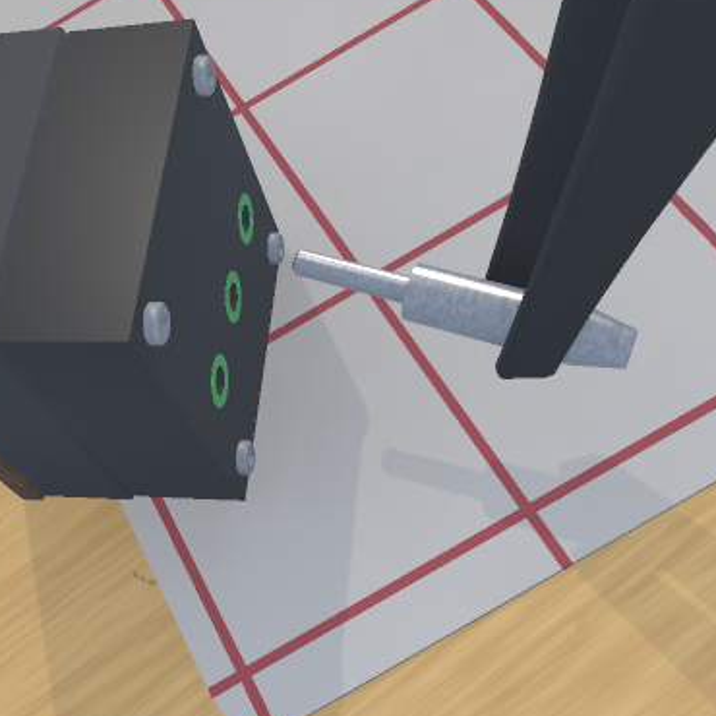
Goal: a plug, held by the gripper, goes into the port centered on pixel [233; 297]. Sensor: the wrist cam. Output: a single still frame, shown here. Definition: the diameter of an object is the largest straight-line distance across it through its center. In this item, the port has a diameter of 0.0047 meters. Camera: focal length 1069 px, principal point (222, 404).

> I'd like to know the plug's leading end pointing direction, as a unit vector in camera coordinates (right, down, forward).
[-0.89, -0.29, 0.35]
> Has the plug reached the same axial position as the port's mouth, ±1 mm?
No
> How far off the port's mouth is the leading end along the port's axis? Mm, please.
12.1 mm
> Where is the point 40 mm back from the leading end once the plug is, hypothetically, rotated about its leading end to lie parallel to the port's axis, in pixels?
(580, 252)
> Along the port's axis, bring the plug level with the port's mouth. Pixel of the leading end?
(218, 263)
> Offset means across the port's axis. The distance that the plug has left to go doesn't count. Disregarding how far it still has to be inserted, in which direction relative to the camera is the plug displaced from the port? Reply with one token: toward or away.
toward
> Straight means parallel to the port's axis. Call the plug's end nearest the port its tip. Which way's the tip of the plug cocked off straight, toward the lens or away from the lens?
Away
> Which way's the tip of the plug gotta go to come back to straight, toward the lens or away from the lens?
Toward
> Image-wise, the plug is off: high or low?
High
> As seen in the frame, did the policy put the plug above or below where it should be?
Above
